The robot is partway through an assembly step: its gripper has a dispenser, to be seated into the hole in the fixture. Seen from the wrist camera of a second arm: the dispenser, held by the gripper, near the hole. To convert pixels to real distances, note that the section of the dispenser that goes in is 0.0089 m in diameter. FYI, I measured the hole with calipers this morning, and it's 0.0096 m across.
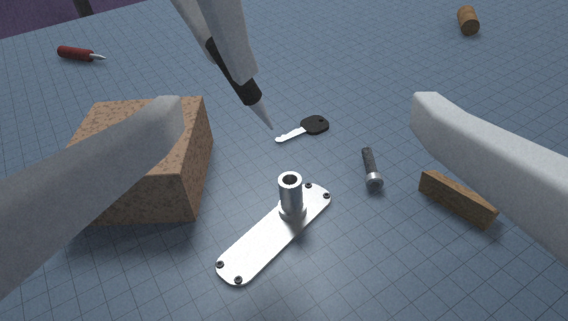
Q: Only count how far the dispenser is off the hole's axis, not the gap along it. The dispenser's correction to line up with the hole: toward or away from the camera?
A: Toward
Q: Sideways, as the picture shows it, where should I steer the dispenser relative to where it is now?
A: Further right
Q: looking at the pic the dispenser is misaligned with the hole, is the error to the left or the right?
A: to the left
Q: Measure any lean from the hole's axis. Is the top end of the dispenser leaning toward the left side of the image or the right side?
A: Left side
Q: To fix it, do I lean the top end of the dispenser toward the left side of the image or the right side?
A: Right side
